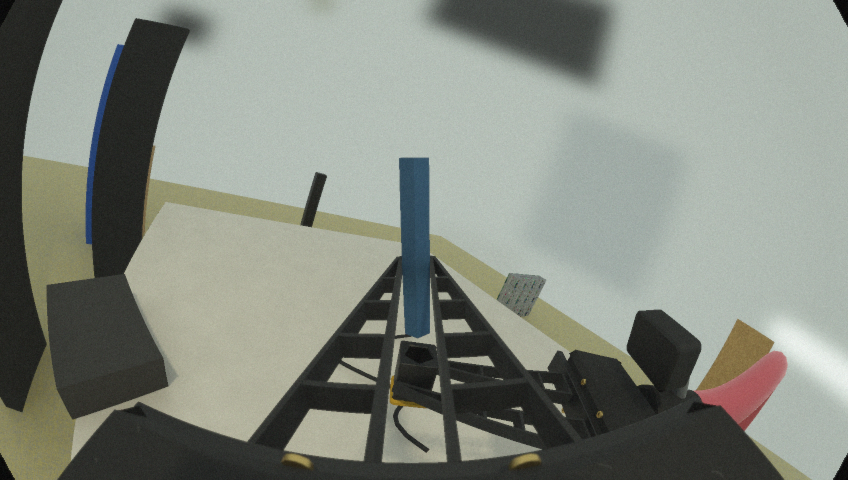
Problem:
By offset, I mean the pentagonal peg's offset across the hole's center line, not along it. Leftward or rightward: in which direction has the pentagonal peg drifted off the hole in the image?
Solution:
Leftward
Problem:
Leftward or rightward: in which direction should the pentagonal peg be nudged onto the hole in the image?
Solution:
Rightward
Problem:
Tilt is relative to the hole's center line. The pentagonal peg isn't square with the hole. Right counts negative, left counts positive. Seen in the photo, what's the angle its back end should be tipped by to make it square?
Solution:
-11°
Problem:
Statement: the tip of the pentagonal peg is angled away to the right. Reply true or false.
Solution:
true
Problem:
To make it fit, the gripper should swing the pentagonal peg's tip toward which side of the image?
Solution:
Left
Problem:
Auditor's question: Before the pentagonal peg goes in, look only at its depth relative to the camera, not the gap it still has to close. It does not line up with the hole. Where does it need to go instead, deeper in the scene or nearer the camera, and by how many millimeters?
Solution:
Nearer the camera, 10 mm
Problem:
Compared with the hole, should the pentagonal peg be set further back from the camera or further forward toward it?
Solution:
Further forward
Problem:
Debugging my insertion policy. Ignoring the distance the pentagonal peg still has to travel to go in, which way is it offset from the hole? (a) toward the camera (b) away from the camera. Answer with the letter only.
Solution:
b
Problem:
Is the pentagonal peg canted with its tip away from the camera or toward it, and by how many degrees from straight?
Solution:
Tip away from the camera, 3°
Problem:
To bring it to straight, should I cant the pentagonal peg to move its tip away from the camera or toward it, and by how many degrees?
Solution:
Tip toward the camera, 3°
